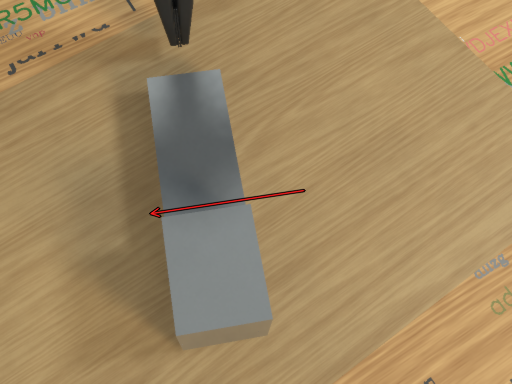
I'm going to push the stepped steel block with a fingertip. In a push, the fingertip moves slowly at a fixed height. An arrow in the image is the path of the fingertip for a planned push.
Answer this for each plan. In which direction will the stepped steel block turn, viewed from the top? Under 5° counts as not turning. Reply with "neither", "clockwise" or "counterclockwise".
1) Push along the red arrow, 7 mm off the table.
counterclockwise
